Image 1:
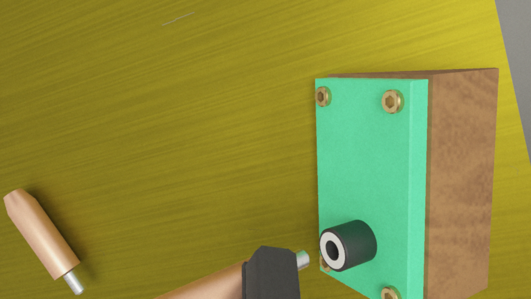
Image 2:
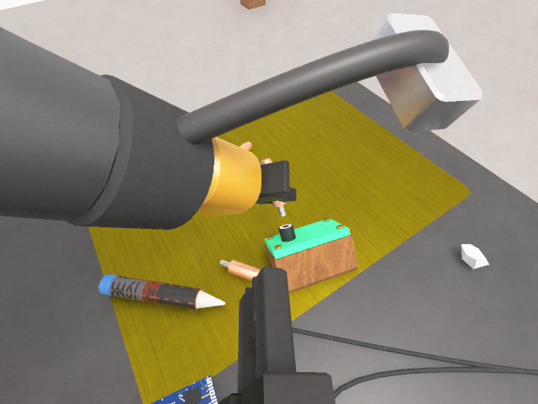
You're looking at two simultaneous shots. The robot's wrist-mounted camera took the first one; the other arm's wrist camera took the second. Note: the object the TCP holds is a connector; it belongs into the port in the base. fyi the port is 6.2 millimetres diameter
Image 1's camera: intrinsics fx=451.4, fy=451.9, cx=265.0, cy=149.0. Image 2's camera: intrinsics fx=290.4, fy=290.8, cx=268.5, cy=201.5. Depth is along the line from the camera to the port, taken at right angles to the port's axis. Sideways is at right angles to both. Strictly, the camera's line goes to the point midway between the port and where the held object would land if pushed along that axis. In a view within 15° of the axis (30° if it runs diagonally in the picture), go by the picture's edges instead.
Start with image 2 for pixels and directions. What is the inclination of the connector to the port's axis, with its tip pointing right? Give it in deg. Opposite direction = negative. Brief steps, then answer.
Tip at (283, 215)
50 mm back along its center line: (266, 161)
If it were straight, that would be at (269, 160)
The difference has a component of 3.6 px left
At about 1.19 px/mm, that's 3.6 / 1.19 = 3.0 mm
Its back end leans asin(3.0 / 50) = 3° that way, so its tip points right
Answer: 3

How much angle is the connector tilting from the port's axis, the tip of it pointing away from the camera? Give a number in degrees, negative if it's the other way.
4

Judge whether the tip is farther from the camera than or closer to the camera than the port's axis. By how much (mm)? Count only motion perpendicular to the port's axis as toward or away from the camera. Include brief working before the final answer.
Image 2: tip at (283, 215), port at (285, 226)
Image 1: tip at (305, 256), port at (332, 250)
Let g be the gap along the axis, d the offset away from image 2's camera, and s the offset to the right in image 2
s ≈ 0.3 mm
In image 2 it looks 9.4 mm out along the axis: 0.95 g + 0.3 d = 9.4
In image 1 it looks -0.8 mm across the axis (down is positive): -0.67 d - 0.74 s = -0.8
Solving: g = 9.6 mm, d = 0.9 mm
Answer: 0.9 mm farther
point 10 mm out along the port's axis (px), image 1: (305, 259)
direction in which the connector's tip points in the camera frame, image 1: [0.81, -0.22, 0.54]
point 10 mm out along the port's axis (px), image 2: (283, 215)
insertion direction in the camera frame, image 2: [0.24, 0.95, 0.20]
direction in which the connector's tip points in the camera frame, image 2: [0.30, 0.92, 0.26]
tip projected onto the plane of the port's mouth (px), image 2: (285, 226)
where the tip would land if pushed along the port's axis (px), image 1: (330, 248)
